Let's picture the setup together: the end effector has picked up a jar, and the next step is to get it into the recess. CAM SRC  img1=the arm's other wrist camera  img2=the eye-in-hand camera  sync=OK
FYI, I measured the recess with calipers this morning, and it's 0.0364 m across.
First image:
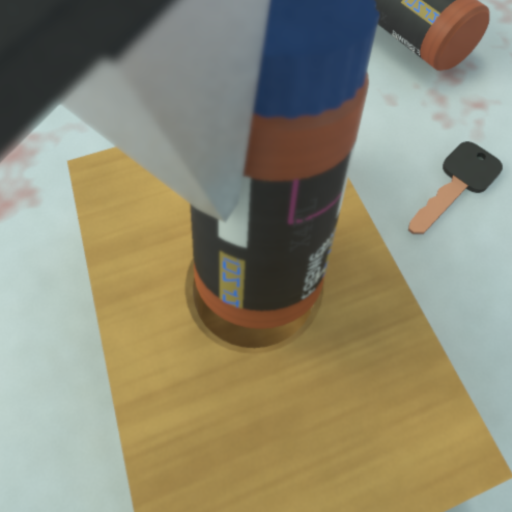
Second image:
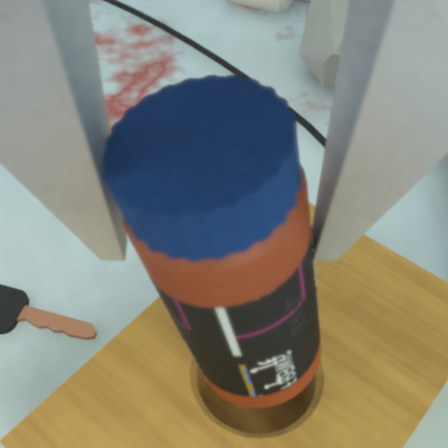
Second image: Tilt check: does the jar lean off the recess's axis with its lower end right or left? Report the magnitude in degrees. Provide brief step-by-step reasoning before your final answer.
Lower end at (259, 351)
50 mm back along its center line: (229, 249)
If it were straight, that would be at (273, 241)
The difference has a component of 43.1 px left
At about 4.66 px/mm, that's 43.1 / 4.66 = 9.2 mm
Its rear end leans asin(9.2 / 50) = 11° that way, so its lower end points right
So: Right, 11°
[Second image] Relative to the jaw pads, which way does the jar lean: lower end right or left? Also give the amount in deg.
Right, 11°
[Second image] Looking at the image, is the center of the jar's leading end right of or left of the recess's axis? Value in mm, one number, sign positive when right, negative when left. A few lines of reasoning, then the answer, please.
Lower end at (259, 351), recess at (256, 372)
Gap along the axis ≈ 9.7 mm
Pushed straight in, it lands at (257, 366)
Its miss has a component of 0.2 px right
Scale that way ≈ 3.32 px/mm
Offset = 0.2 / 3.32 = 0.1 mm
So: 0.1
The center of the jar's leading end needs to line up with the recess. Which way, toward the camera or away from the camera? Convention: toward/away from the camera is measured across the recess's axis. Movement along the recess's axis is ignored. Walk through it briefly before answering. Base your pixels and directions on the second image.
The second image: lower end at (259, 351), recess at (256, 372)
The first image: lower end at (259, 272), recess at (254, 282)
Let g be the gap along the axis, d the offset away from the second image's camera, and s the offset to the right in the second image
s ≈ 0.1 mm
In the second image it looks 6.0 mm out along the axis: 0.44 g + 0.9 d = 6.0
In the first image it looks 2.4 mm out along the axis: 0.38 g - 0.62 d - 0.68 s = 2.4
Solving: g = 9.7 mm, d = 1.9 mm
So: Toward
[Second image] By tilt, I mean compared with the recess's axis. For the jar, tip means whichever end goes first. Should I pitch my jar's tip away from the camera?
No.
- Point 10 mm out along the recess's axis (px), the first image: (253, 268)
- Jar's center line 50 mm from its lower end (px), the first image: (270, 138)
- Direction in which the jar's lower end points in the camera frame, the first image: [-0.07, 0.73, 0.68]
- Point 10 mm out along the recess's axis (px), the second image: (258, 356)
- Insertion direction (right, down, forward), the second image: [0.00, 0.59, 0.81]
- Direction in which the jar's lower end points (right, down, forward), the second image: [0.19, 0.56, 0.81]
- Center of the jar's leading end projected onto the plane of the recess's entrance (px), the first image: (259, 286)
